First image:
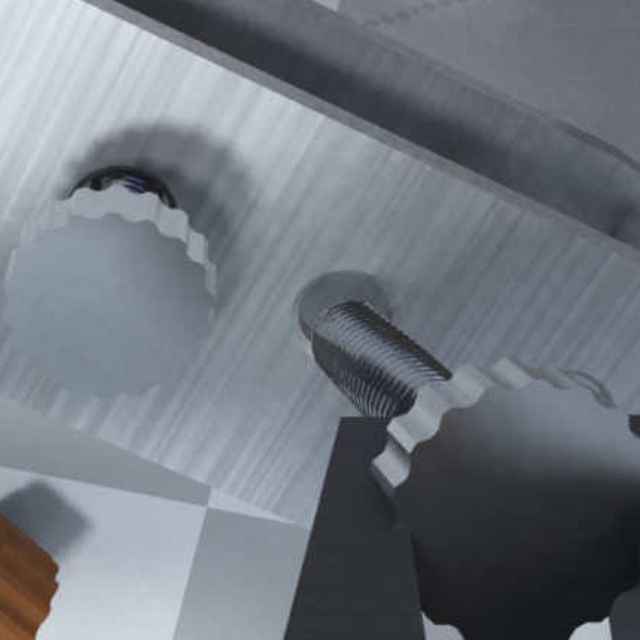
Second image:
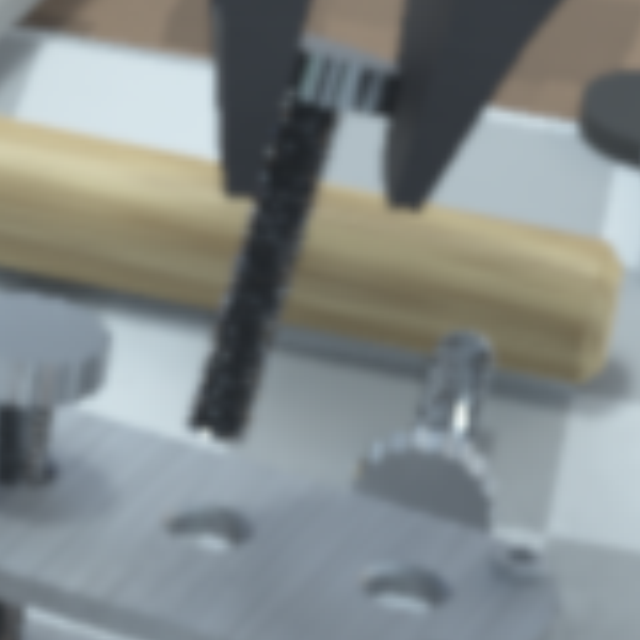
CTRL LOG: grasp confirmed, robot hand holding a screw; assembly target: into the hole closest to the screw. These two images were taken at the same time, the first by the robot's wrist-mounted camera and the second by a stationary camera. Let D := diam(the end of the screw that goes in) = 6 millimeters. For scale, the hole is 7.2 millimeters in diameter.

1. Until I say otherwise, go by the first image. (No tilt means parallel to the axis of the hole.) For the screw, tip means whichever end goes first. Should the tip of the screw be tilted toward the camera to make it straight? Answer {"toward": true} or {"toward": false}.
{"toward": true}
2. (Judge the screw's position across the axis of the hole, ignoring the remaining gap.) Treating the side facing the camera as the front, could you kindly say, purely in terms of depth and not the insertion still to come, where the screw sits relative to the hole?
In front of it
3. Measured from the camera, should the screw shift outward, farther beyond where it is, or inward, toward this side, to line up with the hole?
Outward
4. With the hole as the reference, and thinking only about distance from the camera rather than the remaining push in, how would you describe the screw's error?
Closer to the camera than the target
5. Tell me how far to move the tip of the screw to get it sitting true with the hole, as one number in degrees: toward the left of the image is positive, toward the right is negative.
-13°
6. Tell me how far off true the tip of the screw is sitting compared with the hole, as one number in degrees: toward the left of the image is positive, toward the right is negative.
13°
